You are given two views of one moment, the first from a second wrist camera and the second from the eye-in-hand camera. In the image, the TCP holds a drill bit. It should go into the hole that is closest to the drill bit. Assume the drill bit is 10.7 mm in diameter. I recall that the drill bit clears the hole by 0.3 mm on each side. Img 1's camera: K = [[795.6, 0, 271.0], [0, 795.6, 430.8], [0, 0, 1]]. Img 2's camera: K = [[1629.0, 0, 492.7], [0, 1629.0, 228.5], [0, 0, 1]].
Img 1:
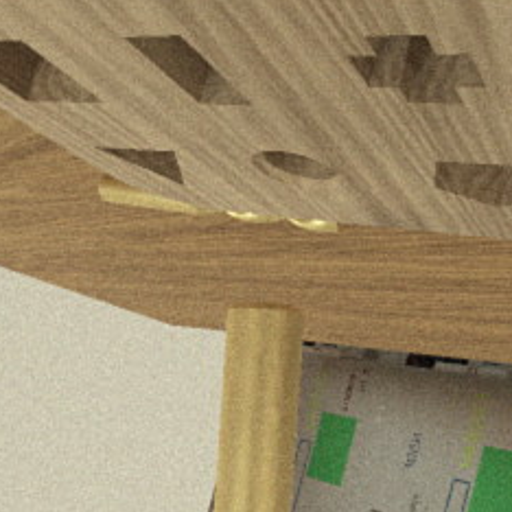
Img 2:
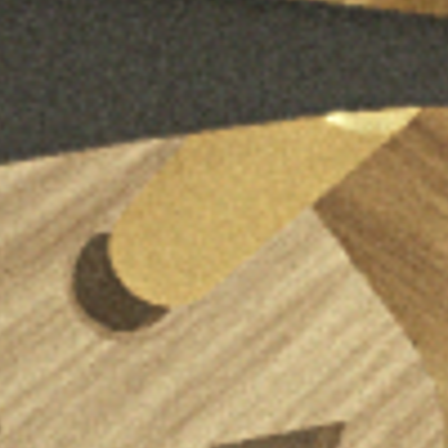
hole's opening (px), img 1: (298, 171)
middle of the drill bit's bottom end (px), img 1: (266, 306)
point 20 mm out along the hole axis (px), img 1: (262, 308)
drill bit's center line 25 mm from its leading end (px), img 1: (254, 485)
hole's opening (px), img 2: (129, 277)
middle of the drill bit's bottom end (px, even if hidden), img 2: (163, 254)
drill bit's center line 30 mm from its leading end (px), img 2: (280, 139)
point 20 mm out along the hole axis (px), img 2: (192, 256)
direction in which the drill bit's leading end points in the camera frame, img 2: [-0.47, 0.31, 0.83]
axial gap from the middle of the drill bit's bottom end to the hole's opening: 20 mm
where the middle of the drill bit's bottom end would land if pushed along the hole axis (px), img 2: (103, 275)
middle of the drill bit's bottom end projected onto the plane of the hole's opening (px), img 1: (302, 166)

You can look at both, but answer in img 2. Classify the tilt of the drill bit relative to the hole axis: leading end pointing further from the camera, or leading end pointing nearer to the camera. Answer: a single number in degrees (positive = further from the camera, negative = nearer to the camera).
-4

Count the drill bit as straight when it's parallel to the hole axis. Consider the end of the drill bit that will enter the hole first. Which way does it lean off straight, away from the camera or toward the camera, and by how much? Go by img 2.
Toward the camera, 4°

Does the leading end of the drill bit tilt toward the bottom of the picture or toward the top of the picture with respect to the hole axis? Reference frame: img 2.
down

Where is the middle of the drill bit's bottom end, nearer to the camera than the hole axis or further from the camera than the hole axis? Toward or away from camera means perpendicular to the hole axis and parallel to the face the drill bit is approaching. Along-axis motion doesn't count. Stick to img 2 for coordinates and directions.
nearer
